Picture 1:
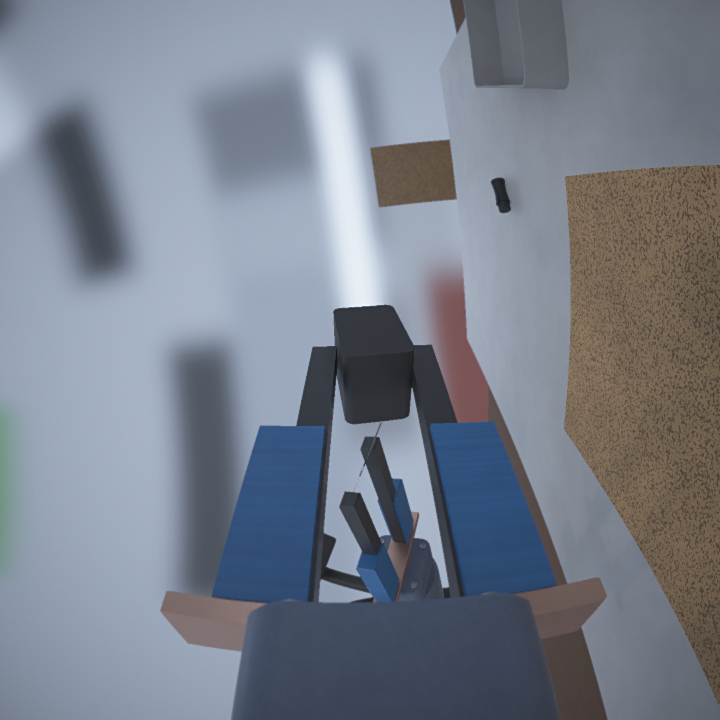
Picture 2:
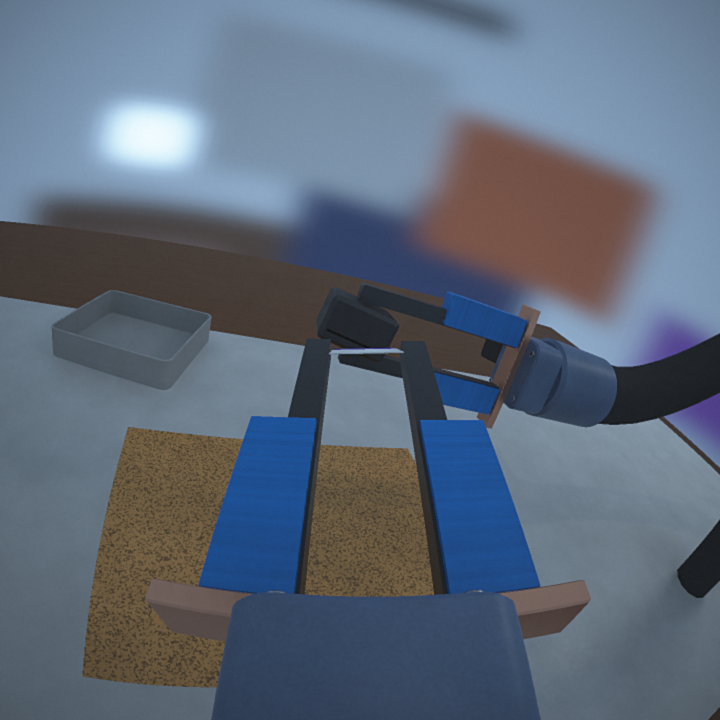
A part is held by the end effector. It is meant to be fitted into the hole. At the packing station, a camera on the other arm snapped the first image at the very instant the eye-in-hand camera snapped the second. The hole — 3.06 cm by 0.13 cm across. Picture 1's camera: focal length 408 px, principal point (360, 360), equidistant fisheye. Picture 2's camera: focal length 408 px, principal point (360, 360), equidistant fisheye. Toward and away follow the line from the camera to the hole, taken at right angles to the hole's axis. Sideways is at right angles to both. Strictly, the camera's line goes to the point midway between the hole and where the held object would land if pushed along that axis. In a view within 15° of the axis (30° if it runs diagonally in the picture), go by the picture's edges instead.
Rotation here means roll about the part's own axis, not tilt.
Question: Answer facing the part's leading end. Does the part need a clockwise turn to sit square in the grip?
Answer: No
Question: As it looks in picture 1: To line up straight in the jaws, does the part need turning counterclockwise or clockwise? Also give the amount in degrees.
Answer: 2° counterclockwise
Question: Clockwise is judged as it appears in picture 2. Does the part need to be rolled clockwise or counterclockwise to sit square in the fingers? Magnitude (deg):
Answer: 2° clockwise
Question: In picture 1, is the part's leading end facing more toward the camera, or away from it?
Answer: Toward
